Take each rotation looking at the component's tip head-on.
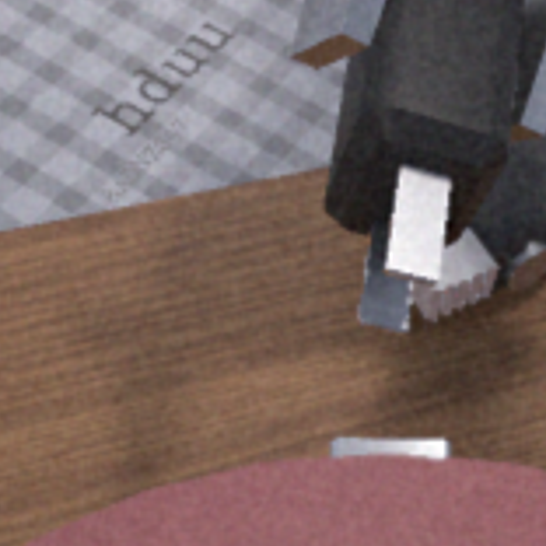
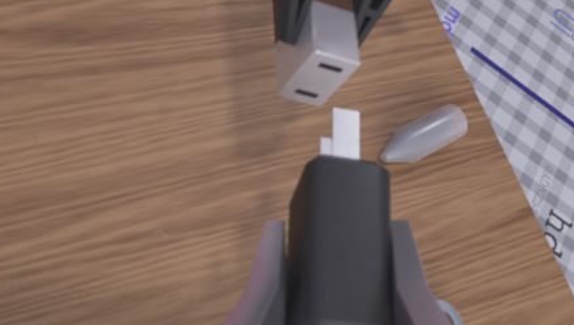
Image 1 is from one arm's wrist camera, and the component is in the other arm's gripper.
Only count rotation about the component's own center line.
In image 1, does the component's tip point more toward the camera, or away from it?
toward
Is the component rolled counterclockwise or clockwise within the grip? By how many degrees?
counterclockwise, 14 degrees
